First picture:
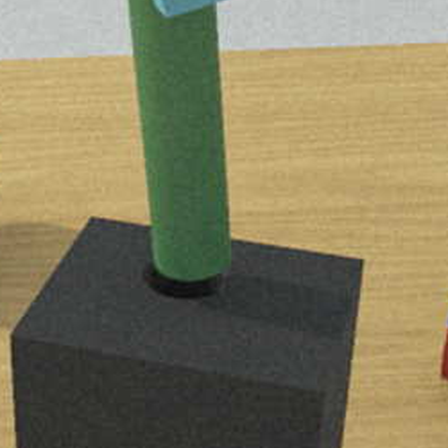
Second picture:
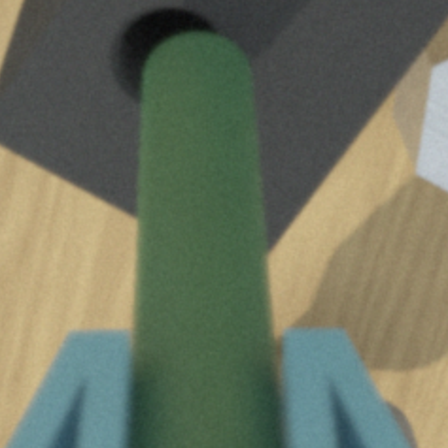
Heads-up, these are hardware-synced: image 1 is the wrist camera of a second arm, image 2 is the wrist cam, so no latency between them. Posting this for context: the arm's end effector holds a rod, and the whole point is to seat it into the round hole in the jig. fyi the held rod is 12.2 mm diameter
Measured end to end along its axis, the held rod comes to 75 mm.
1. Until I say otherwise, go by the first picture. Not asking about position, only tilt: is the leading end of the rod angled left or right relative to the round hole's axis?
right
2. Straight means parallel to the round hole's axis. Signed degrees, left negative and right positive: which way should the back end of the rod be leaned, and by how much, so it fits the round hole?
+6°
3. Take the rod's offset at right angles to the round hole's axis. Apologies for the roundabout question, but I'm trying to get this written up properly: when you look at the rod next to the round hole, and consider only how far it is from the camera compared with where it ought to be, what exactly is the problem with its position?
It's too close to the camera
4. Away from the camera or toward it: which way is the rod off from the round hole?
toward
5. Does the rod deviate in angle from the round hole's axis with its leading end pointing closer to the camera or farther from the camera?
farther
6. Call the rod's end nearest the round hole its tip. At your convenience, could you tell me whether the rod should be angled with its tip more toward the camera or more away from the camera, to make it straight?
Toward
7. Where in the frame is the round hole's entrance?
(185, 275)
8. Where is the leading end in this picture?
(193, 258)
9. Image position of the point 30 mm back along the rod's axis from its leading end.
(178, 84)
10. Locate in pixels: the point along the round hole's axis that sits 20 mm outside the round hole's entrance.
(189, 163)
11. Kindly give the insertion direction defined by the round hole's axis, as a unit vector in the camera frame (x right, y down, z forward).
[-0.02, 0.84, 0.55]
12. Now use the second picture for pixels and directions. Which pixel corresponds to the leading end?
(197, 78)
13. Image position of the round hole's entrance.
(170, 58)
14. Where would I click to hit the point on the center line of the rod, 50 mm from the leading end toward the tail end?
(205, 433)
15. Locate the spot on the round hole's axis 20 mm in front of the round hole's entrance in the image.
(164, 145)
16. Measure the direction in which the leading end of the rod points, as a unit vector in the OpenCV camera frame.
[-0.02, -0.42, 0.91]
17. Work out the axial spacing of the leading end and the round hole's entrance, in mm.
5.2 mm
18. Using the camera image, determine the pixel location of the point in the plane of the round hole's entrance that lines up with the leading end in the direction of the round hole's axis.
(197, 58)
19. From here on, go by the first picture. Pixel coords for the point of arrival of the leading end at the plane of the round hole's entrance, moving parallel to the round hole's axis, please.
(192, 286)
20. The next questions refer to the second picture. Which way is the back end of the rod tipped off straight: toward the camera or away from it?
The back end is tipped away from the camera.
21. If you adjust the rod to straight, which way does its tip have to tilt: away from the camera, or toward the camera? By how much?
Away from the camera, 6 degrees
